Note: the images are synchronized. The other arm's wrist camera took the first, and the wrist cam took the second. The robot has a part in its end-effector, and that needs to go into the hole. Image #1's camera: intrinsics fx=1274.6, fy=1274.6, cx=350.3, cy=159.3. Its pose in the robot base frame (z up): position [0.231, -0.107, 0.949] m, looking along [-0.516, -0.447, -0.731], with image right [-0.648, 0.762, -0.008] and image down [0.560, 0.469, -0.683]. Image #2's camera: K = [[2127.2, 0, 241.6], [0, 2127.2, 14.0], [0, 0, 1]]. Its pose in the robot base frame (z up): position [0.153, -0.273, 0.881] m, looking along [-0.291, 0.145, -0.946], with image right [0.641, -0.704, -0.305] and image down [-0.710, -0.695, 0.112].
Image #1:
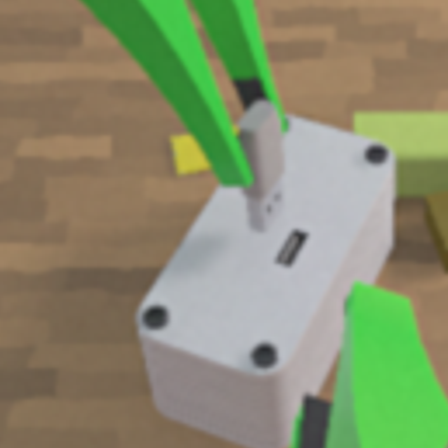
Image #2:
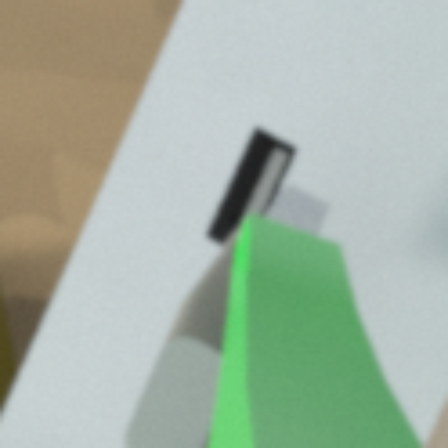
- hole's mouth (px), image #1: (292, 247)
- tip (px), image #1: (267, 218)
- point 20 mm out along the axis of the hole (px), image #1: (288, 197)
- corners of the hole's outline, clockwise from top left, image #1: (293, 228), (310, 233), (290, 267), (273, 262)
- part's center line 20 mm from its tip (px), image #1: (260, 156)
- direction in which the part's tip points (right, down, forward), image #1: [0.04, 0.80, 0.60]
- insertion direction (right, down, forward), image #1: [0.01, 0.68, 0.73]
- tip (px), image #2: (285, 247)
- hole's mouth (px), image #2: (251, 192)
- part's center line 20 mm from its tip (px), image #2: (222, 341)
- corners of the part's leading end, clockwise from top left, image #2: (287, 181), (332, 203), (283, 312), (239, 290)
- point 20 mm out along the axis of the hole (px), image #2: (181, 237)
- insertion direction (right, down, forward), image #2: [0.30, -0.11, 0.95]
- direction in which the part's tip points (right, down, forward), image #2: [0.28, -0.28, 0.92]
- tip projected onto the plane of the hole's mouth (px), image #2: (311, 227)
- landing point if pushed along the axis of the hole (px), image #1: (269, 239)

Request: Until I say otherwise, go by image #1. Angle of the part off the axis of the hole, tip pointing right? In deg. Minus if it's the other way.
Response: 1

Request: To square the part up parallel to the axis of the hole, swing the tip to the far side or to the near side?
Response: far side

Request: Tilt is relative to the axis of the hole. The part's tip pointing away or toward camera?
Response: toward

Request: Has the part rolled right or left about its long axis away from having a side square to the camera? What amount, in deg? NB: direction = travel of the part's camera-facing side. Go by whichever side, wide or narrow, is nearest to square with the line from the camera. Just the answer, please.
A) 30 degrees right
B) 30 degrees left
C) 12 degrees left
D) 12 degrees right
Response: B

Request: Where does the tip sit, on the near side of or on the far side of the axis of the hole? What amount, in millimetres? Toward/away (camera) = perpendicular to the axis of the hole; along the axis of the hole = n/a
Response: 3.3 mm to the far side

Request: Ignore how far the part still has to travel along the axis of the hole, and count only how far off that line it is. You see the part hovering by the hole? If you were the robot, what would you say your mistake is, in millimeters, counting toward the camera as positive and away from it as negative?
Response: -3.3 mm

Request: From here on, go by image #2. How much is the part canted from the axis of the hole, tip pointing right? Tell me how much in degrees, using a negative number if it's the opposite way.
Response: -1

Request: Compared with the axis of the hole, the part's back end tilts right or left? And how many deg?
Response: 1 degree right
